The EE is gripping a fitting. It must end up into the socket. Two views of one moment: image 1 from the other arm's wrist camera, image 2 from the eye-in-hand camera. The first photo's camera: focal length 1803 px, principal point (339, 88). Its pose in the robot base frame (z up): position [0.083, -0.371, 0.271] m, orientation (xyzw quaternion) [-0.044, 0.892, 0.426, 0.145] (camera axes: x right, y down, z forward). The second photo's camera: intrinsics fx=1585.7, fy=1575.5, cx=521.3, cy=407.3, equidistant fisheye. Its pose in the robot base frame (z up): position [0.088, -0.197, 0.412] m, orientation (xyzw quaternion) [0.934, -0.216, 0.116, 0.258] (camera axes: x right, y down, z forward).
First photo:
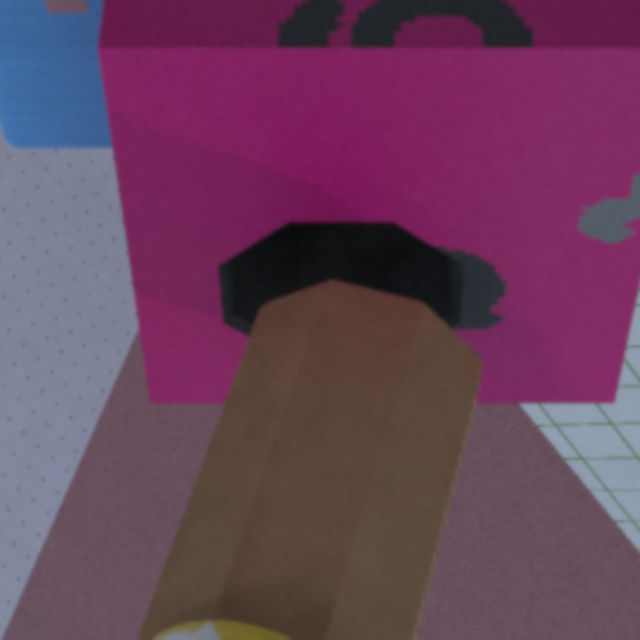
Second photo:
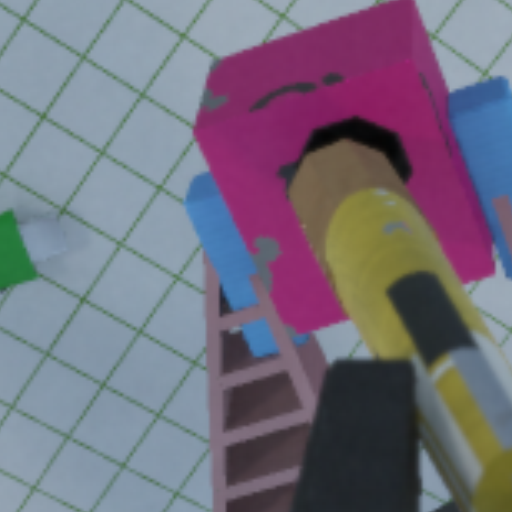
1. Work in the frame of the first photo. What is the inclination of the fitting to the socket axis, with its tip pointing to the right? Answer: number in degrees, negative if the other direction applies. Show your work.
Tip at (370, 353)
10 mm back along its center line: (326, 495)
If it were straight, that would be at (372, 503)
The difference has a component of 46.4 px to the left
At about 17.71 px/mm, that's 46.4 / 17.71 = 2.6 mm
Its rear end leans asin(2.6 / 10) = 15° that way, so its tip points to the right
Final answer: +15

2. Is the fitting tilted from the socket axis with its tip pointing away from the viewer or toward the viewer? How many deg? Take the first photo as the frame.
Away, 1°

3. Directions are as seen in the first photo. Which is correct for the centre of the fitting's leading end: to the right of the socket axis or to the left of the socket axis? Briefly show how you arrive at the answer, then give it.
Tip at (370, 353), socket at (341, 294)
Gap along the axis ≈ 4.4 mm
Pushed straight in, it lands at (369, 294)
Its miss has a component of 28.5 px to the right
Scale that way ≈ 16.2 px/mm
Offset = 28.5 / 16.2 = 1.8 mm
Final answer: Right
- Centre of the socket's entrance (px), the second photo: (353, 168)
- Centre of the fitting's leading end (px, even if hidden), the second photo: (340, 188)
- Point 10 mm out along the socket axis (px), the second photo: (351, 203)
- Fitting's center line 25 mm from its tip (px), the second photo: (387, 269)
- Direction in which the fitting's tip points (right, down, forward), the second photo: [-0.32, -0.50, 0.80]
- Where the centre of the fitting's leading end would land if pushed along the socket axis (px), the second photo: (341, 173)
